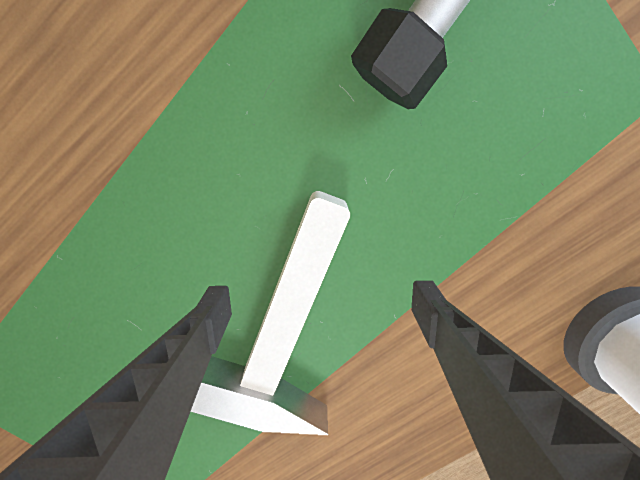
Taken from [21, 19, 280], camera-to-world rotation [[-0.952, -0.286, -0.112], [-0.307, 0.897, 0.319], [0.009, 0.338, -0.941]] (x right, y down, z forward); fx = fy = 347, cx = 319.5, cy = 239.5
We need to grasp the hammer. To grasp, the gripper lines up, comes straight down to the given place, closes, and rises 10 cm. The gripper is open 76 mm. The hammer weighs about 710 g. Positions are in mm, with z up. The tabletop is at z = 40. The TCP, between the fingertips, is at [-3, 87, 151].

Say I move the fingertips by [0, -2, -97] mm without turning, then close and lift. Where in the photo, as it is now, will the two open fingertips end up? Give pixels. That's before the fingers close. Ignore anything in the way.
[264, 225] and [376, 223]

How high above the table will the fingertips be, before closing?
14 mm

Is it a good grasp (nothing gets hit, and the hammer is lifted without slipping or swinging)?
No.

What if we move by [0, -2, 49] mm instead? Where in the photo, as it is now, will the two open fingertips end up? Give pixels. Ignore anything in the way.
[192, 381] and [458, 374]

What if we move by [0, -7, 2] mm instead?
[233, 289] and [419, 284]

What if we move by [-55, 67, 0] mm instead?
[309, 442] and [461, 438]

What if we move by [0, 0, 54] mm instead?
[184, 400] and [462, 392]
